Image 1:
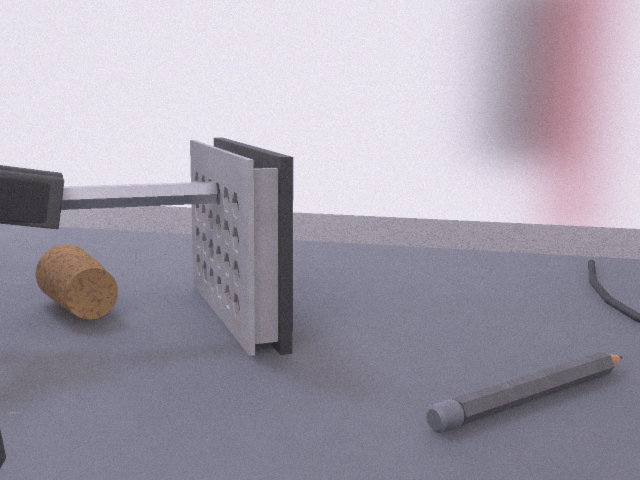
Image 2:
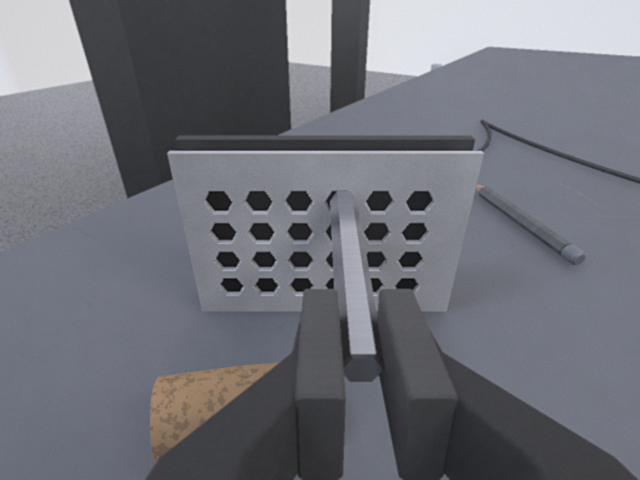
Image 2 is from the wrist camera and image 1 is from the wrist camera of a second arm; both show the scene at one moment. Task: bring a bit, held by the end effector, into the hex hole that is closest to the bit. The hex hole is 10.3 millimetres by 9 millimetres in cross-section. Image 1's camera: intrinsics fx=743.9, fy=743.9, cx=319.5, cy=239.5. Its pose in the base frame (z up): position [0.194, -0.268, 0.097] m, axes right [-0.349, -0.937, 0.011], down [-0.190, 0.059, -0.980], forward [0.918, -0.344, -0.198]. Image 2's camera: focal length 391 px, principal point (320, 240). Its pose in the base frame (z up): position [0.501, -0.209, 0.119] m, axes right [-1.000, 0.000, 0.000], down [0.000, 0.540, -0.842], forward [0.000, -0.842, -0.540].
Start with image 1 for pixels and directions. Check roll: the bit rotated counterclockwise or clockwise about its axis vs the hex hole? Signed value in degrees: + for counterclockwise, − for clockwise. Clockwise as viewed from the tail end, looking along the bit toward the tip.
0
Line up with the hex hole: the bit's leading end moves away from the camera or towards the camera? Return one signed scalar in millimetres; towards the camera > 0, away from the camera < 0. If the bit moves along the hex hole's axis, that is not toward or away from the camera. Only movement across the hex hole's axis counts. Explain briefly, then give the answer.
Image 1: tip at (216, 192), hex hole at (217, 194)
Image 2: tip at (343, 200), hex hole at (339, 202)
Let g be the gap along the axis, d the offset away from image 1's camera, and s the offset downward in image 1
s ≈ -1.0 mm
In image 1 it looks 0.6 mm out along the axis: 0.98 g + 0.22 d = 0.6
In image 2 it looks 1.6 mm across the axis (right is positive): -1.0 d + 0.03 s = 1.6
Solving: g = 1.0 mm, d = -1.6 mm
Answer: -1.6
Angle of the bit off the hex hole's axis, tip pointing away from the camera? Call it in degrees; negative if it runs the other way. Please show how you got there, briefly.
If it were straight, the bit would be seen about 78° from end-on
It's seen about 78° from end-on
Its tail end leans 78 - 78 = 0°
Answer: 0
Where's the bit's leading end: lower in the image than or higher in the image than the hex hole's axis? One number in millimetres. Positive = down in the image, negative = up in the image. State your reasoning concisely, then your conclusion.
Tip at (216, 192), hex hole at (217, 194)
Gap along the axis ≈ 1.0 mm
Pushed straight in, it lands at (218, 192)
Its miss has a component of 2.4 px up in the image
Scale that way ≈ 2.44 px/mm
Offset = 2.4 / 2.44 = 1.0 mm
Answer: -1.0
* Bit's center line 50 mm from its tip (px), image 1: (88, 197)
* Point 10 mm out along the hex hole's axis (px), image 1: (193, 195)
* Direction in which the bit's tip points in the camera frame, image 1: [0.94, -0.06, 0.34]
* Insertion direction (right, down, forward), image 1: [0.94, -0.06, 0.34]
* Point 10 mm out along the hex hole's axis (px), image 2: (340, 216)
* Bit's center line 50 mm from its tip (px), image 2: (353, 291)
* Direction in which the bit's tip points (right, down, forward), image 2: [0.00, -0.54, 0.84]
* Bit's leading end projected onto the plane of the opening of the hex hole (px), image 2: (343, 199)
